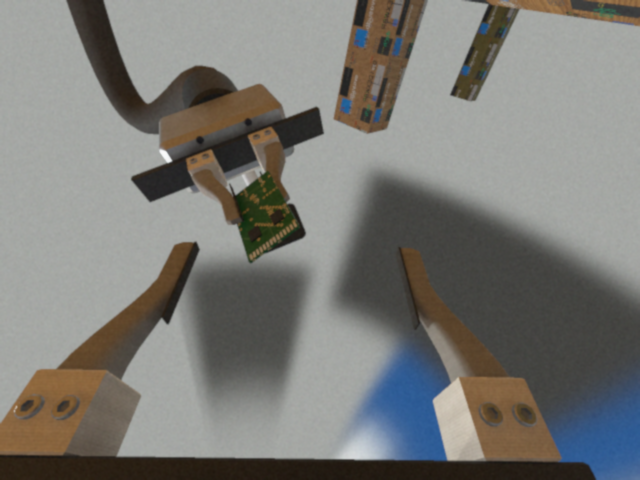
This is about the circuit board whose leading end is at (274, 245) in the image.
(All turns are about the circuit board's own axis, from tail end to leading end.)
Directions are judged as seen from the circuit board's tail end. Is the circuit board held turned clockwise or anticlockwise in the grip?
Clockwise
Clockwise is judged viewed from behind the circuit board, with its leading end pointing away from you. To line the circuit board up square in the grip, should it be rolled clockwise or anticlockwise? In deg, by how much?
Anticlockwise, 18 deg
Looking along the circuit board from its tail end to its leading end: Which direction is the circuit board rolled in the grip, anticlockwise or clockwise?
Clockwise
